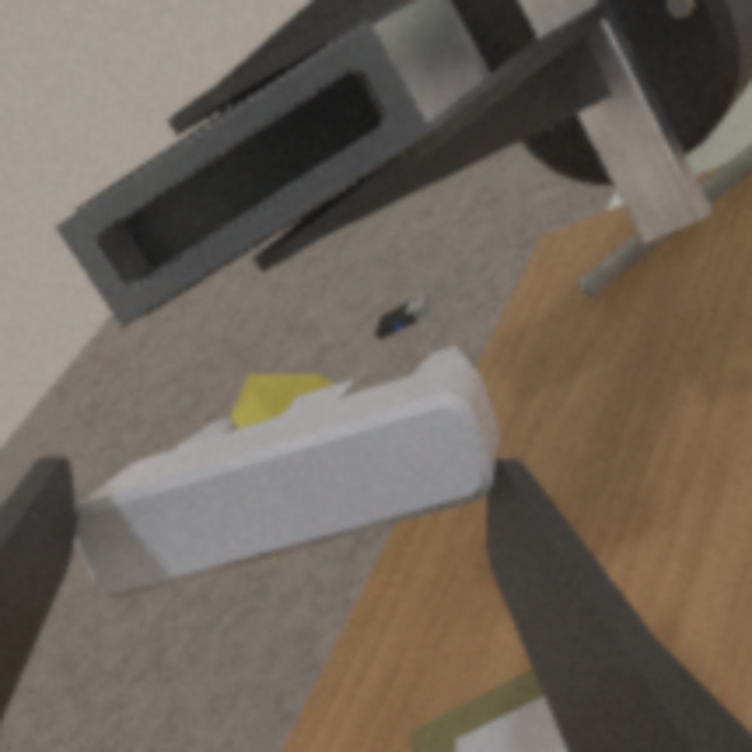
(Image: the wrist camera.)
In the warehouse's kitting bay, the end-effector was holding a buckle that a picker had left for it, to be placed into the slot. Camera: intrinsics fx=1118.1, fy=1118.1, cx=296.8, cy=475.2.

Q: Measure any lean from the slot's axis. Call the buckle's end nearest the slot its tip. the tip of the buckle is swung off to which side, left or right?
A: right

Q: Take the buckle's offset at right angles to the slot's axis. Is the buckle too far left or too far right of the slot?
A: right

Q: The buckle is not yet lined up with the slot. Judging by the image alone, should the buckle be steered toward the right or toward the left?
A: Toward the left

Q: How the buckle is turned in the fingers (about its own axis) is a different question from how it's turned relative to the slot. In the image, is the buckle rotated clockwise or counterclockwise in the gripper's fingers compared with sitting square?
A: counterclockwise

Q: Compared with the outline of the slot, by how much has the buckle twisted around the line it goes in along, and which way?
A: Clockwise, 11.6°.

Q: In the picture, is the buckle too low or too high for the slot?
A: It's too low in the picture.
